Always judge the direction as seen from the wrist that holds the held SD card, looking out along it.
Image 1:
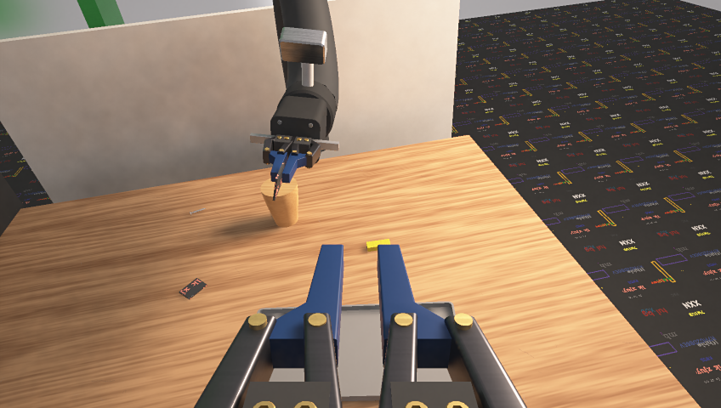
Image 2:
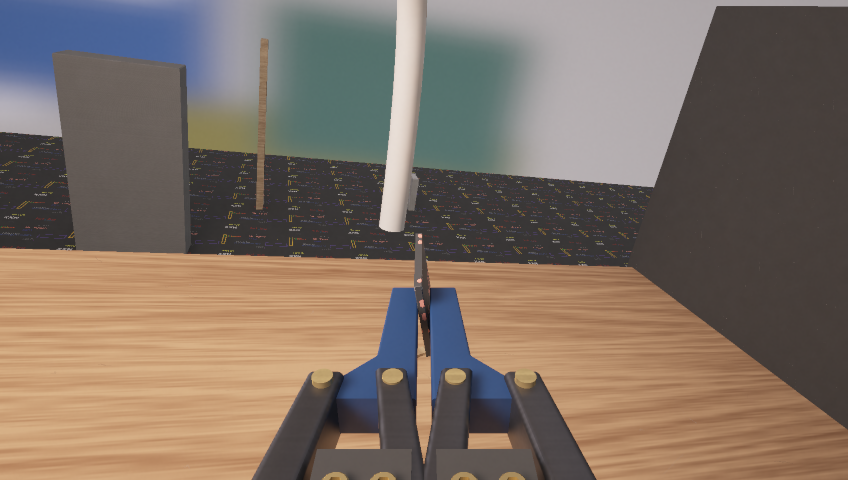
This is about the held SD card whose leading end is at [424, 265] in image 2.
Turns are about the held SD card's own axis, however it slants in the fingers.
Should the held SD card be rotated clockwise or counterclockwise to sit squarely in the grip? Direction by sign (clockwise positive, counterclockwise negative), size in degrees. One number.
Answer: +8

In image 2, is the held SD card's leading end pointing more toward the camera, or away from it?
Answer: Away

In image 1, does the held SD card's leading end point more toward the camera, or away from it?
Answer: Toward
